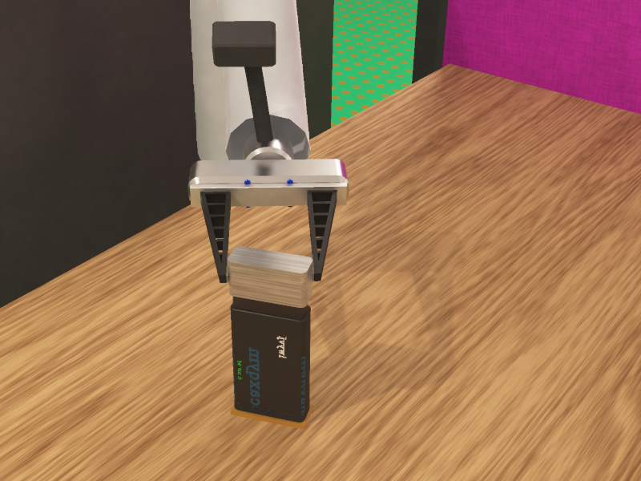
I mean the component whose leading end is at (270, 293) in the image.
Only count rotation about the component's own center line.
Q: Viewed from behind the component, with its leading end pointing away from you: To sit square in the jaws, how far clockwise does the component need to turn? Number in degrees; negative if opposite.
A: -18.5

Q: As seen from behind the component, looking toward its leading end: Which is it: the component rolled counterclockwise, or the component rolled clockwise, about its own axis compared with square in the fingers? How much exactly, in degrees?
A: 18.5° clockwise

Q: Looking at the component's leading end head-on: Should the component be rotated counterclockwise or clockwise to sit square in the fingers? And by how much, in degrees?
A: 18.5° clockwise

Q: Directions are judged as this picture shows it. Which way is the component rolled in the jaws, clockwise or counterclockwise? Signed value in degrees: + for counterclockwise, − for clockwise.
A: -18.5
